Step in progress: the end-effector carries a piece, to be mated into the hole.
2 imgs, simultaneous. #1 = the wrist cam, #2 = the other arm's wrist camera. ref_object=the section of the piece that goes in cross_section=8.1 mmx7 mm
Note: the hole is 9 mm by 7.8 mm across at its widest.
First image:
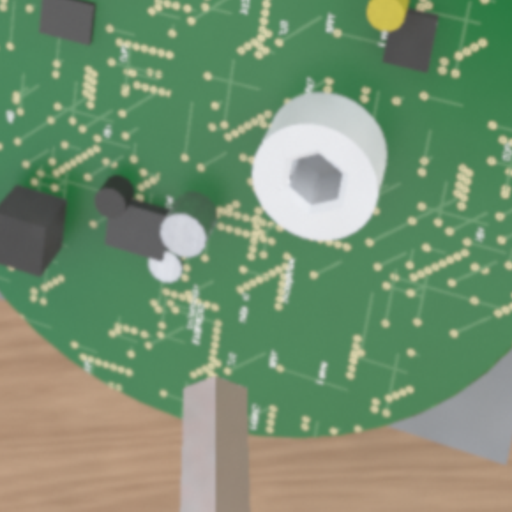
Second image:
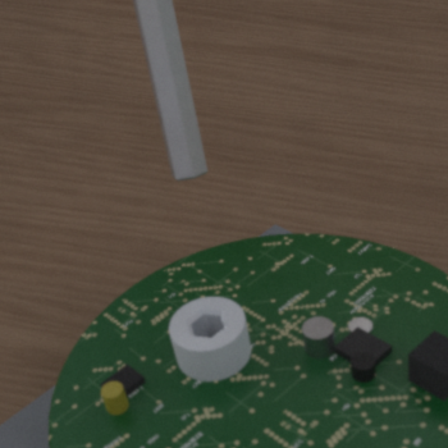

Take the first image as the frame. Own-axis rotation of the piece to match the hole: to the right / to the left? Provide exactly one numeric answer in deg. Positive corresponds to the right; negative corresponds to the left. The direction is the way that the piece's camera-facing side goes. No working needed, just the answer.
+6
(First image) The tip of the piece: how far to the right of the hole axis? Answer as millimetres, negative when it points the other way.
-2.1
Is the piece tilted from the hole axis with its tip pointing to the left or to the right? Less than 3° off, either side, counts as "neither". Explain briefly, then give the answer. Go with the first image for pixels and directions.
Tip at (215, 396)
10 mm back along its center line: (215, 485)
If it were straight, that would be at (188, 464)
The difference has a component of 32.8 px to the right
At about 9.89 px/mm, that's 32.8 / 9.89 = 3.3 mm
Its tail end leans asin(3.3 / 10) = 19° that way, so its tip points to the left
Final answer: left
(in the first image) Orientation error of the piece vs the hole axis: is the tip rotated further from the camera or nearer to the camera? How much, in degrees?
nearer, 10°
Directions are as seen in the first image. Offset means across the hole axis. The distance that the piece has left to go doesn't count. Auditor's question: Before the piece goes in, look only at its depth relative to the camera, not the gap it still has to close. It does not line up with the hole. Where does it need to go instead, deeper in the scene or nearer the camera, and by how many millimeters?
Nearer the camera, 3.1 mm
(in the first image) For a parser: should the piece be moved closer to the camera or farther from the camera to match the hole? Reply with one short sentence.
It should be moved closer to the camera.
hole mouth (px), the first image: (313, 182)
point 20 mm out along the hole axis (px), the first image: (285, 261)
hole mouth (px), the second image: (206, 323)
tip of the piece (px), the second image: (190, 176)
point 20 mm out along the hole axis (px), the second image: (192, 261)
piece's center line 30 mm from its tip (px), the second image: (159, 31)
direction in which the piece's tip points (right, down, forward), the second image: [0.21, 0.93, 0.32]
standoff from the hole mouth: 43.1 mm
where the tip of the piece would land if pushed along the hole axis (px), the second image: (221, 321)
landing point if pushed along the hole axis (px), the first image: (294, 193)
